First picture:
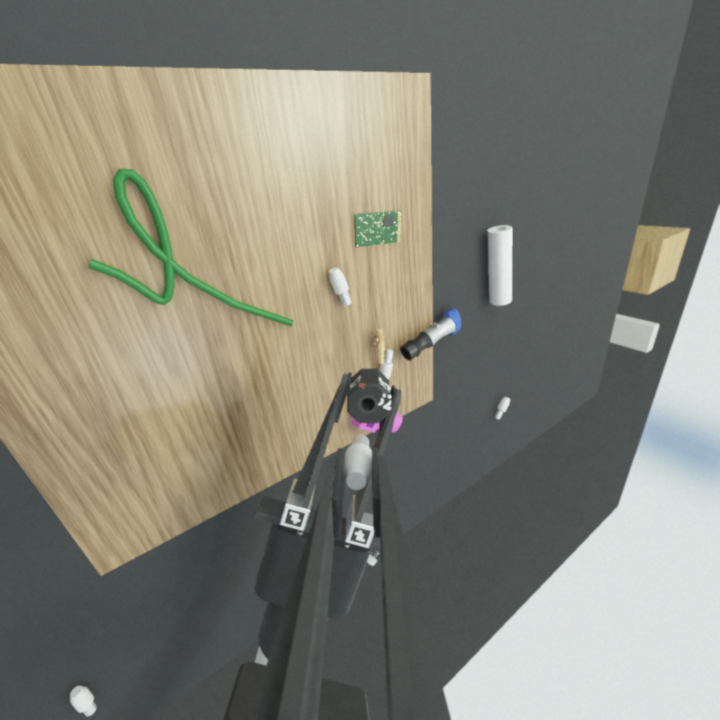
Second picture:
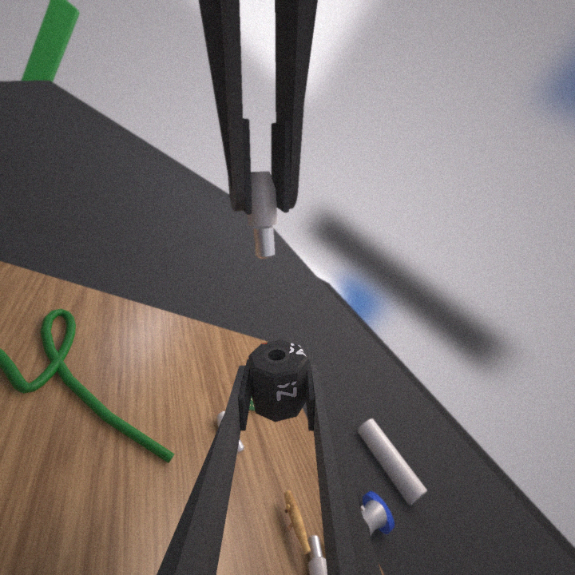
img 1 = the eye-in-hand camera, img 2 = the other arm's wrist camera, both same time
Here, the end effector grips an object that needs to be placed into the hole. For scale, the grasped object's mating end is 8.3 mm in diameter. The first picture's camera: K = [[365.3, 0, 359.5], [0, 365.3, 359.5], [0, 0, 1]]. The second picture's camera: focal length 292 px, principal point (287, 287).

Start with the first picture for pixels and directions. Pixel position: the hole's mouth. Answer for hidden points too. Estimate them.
(367, 404)
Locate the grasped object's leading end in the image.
(360, 441)
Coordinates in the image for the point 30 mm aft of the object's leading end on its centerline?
(356, 475)
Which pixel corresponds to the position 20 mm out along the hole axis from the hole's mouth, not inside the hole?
(367, 419)
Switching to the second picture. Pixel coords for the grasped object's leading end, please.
(265, 257)
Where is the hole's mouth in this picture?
(276, 355)
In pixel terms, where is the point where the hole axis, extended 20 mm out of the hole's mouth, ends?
(275, 319)
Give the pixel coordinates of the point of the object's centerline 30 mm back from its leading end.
(260, 182)
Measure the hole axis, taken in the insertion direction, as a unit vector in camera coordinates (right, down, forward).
[0.01, 0.91, 0.42]
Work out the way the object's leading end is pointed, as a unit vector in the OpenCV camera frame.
[0.04, 0.93, 0.36]
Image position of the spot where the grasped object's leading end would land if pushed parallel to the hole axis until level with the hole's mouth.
(269, 351)
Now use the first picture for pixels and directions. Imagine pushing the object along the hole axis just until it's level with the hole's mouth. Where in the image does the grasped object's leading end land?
(363, 398)
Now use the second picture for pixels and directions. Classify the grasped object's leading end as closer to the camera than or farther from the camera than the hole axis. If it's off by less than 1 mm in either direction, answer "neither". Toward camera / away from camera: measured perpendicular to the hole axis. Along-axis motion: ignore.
farther
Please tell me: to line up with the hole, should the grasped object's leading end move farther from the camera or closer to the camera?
closer
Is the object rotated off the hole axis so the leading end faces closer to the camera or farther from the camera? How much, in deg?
closer, 4°
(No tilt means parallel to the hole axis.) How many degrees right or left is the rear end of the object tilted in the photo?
2° left.
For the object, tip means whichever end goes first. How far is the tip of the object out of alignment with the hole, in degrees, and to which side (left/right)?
2 degrees, right
